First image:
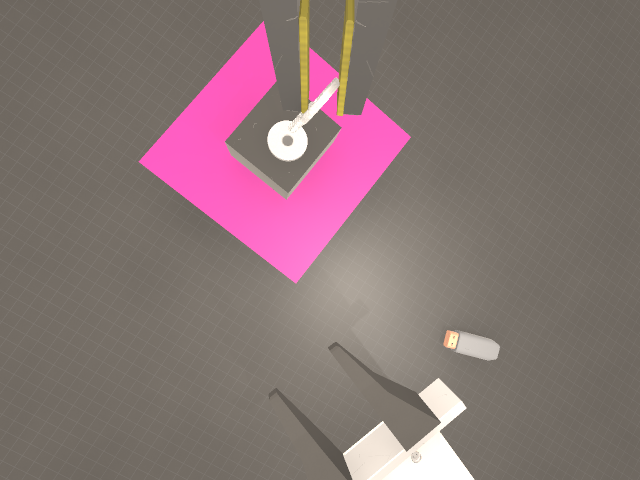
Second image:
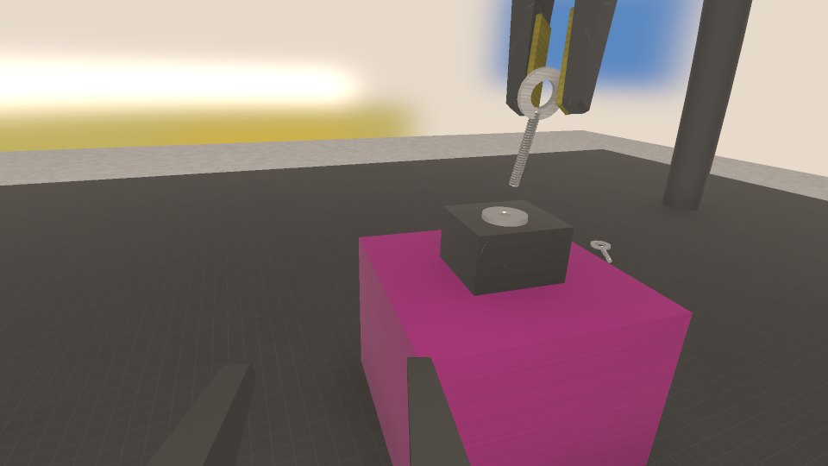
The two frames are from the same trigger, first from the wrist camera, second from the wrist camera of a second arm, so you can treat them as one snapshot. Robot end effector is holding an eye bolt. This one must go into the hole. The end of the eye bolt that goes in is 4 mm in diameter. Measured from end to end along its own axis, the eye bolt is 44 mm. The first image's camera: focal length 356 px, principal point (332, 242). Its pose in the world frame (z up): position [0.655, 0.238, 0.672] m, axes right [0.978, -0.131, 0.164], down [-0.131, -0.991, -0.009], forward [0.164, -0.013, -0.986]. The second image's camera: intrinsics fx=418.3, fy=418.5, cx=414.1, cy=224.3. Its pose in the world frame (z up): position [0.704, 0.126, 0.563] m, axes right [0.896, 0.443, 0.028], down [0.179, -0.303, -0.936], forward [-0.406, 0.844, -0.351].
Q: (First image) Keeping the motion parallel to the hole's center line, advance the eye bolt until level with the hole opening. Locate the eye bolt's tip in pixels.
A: (291, 136)
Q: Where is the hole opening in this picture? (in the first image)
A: (287, 140)
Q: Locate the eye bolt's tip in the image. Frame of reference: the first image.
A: (292, 128)
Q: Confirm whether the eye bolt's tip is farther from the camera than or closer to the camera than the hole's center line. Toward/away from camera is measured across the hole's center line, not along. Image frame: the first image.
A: farther
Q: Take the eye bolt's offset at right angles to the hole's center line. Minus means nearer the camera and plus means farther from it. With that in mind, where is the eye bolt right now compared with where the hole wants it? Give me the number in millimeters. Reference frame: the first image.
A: +2 mm
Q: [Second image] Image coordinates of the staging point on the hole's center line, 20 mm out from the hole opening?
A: (510, 164)
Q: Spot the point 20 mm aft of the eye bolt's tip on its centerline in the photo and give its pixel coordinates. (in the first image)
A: (306, 114)
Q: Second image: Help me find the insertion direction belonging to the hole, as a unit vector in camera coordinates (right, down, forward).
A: [-0.03, 0.94, 0.35]
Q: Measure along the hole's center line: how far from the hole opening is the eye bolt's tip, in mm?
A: 12 mm
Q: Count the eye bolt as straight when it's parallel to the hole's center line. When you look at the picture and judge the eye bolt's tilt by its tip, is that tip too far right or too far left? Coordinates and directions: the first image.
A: The tip is too far left.
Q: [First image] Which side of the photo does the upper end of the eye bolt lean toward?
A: The right.
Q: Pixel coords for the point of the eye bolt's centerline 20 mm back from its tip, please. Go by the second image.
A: (528, 135)
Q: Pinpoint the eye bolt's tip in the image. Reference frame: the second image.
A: (513, 184)
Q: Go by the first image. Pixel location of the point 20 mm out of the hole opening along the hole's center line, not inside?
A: (289, 125)
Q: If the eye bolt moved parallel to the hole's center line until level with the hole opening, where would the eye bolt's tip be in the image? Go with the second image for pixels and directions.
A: (510, 213)
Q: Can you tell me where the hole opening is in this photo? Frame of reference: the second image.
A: (504, 213)
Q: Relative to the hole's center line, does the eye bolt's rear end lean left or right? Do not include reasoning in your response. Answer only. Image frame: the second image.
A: right
